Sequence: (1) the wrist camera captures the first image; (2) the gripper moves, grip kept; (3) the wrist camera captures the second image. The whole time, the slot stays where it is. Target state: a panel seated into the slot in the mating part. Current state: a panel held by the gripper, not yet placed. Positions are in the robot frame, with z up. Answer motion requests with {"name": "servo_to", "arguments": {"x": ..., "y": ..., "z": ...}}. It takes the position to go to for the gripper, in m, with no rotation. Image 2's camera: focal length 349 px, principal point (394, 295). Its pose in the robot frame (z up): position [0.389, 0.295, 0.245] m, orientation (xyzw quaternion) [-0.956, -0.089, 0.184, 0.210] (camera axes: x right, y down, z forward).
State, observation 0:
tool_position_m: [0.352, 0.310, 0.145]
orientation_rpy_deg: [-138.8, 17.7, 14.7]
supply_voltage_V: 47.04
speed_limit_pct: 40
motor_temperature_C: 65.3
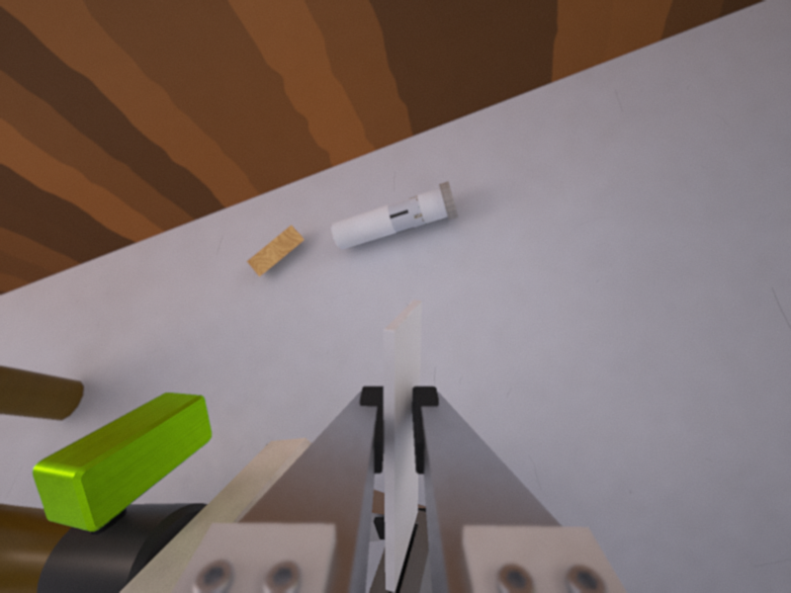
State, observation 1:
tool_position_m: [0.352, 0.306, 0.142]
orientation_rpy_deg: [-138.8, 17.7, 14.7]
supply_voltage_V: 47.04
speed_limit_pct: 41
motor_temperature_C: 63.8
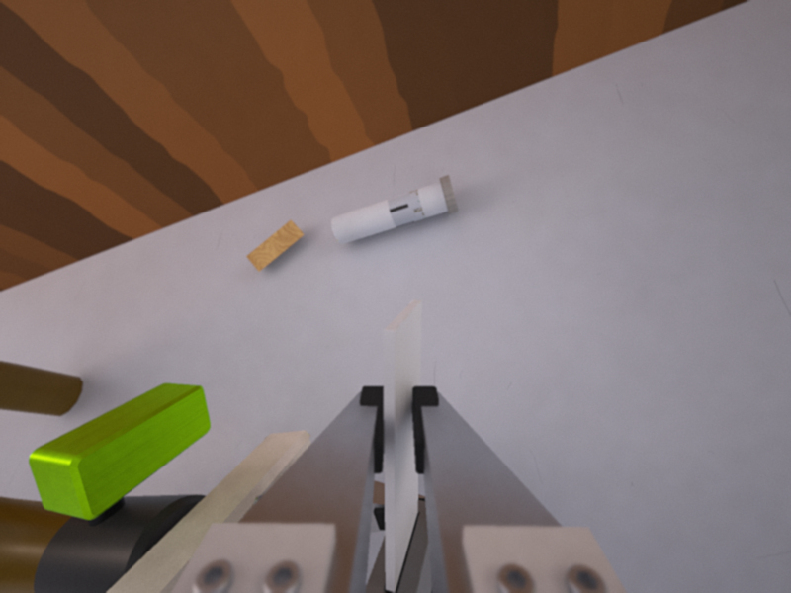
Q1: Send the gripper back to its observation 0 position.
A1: {"name": "servo_to", "arguments": {"x": 0.352, "y": 0.310, "z": 0.145}}

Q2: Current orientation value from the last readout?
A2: [-138.8, 17.7, 14.7]
